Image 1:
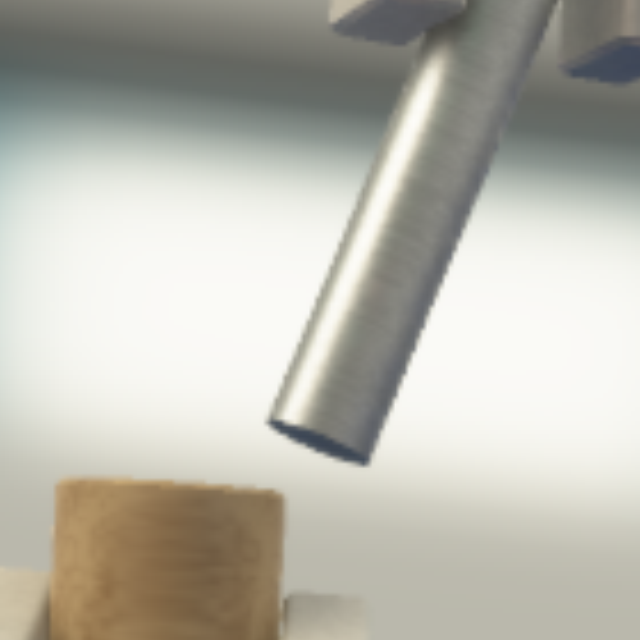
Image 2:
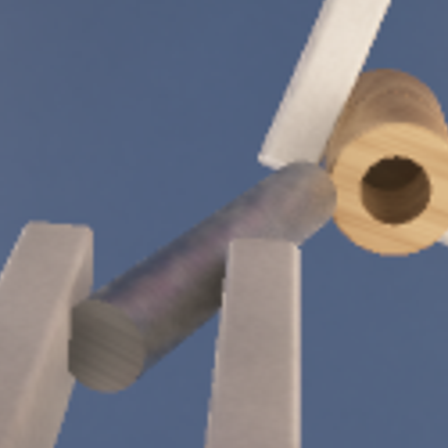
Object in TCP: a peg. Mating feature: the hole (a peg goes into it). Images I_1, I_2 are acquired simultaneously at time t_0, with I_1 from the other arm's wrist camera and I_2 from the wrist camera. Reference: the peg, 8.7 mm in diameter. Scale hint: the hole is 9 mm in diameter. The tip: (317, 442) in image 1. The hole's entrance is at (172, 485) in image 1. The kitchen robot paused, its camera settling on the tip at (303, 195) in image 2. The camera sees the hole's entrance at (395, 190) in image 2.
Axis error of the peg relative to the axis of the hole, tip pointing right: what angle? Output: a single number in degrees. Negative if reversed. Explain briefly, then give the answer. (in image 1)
Tip at (317, 442)
30 mm back along its center line: (461, 92)
If it were straight, that would be at (339, 50)
The difference has a component of 126.6 px right
At about 12.86 px/mm, that's 126.6 / 12.86 = 9.8 mm
Its tail end leans asin(9.8 / 30) = 19° that way, so its tip points left
Final answer: -19
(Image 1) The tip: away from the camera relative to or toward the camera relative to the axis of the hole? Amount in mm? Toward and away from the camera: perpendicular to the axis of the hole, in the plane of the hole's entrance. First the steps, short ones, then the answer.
Image 1: tip at (317, 442), hole at (172, 485)
Image 2: tip at (303, 195), hole at (395, 190)
Let g be the gap along the axis, d the offset away from image 1's camera, and s the offset to the right in image 1
s ≈ 10.9 mm
In image 1 it looks 4.0 mm out along the axis: 1.0 g - 0.04 d = 4.0
In image 2 it looks -1.7 mm out along the axis: 0.31 g + 0.78 d - 0.54 s = -1.7
Solving: g = 4.1 mm, d = 3.7 mm
Final answer: away, 3.7 mm
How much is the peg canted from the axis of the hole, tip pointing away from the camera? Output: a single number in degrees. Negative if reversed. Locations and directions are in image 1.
-5
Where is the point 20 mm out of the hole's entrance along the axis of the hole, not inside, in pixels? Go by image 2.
(406, 245)
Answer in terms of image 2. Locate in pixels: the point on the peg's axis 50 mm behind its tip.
(124, 328)
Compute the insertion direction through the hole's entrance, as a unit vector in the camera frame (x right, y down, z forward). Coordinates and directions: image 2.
[0.00, -0.34, 0.94]
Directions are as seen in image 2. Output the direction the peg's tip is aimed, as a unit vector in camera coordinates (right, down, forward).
[0.33, -0.28, 0.90]
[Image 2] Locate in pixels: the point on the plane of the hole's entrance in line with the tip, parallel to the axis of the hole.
(303, 185)
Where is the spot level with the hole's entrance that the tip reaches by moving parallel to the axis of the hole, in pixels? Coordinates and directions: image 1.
(314, 496)
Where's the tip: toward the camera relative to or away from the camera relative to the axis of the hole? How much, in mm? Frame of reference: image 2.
toward, 2.1 mm
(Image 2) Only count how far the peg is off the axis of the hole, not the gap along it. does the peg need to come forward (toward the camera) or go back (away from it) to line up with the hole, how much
back, 2.1 mm
